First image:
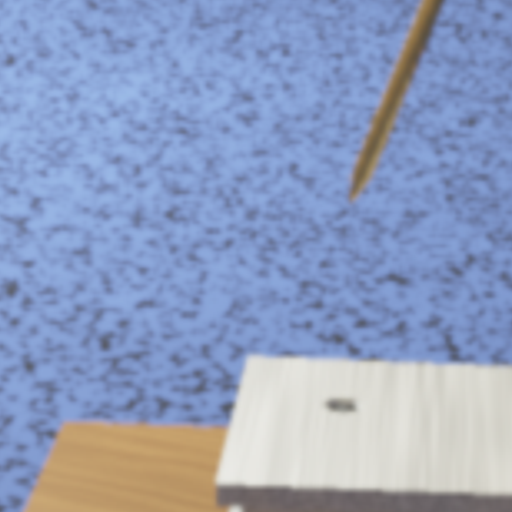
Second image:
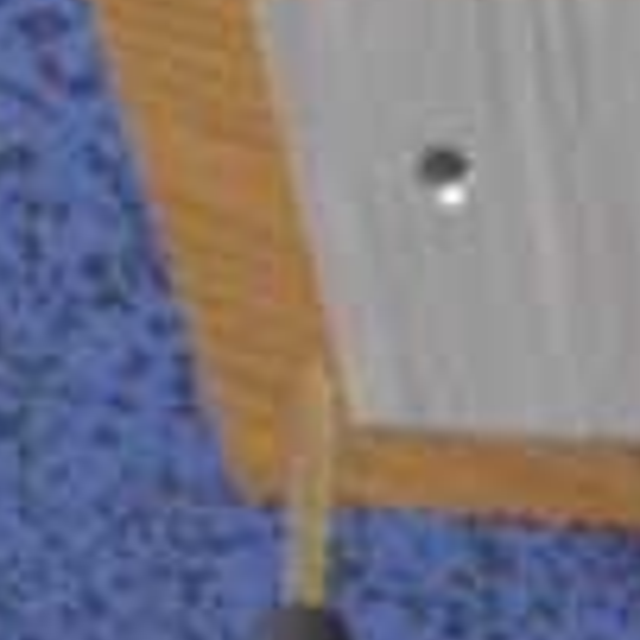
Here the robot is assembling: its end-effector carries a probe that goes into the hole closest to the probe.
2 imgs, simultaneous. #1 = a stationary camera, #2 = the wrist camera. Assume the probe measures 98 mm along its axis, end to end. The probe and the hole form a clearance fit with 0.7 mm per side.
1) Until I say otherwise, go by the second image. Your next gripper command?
Swing the probe's tail end 16.0 degrees to the left and 13.0 degrees away from the viewer, pivoting on its leading end. Shift the probe 1 mm to the right and 2 mm away from the viewer. Then slide it straight in.
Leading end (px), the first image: (350,203)
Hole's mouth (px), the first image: (343,404)
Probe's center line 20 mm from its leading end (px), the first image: (398,85)
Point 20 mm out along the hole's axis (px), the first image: (345,285)
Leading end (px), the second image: (318,360)
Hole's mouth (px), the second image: (444,173)
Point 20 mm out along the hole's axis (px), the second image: (370,298)
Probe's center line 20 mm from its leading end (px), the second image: (308,500)
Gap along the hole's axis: 33 mm
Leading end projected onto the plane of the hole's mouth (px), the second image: (443,151)
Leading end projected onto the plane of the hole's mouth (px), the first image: (346,399)
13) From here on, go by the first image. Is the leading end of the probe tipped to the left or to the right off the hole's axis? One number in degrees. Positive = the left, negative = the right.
20.5
